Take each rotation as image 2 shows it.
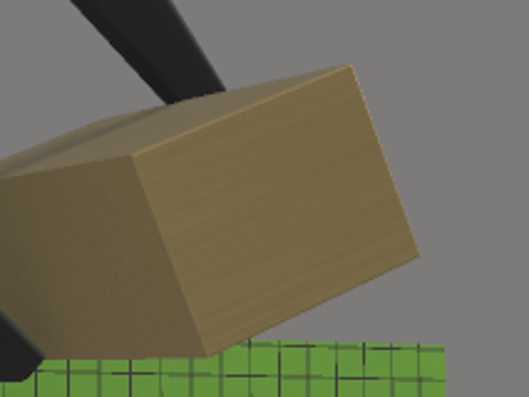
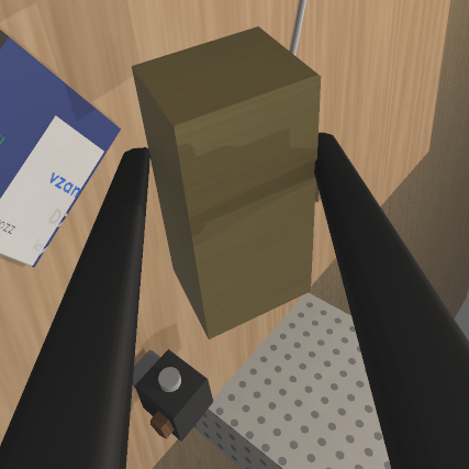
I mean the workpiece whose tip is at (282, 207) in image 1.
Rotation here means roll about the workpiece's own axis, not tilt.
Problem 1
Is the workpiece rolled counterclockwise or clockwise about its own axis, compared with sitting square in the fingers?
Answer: counterclockwise
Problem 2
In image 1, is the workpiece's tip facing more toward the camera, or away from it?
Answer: toward
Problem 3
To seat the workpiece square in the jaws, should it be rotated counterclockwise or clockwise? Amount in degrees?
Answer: clockwise, 23 degrees
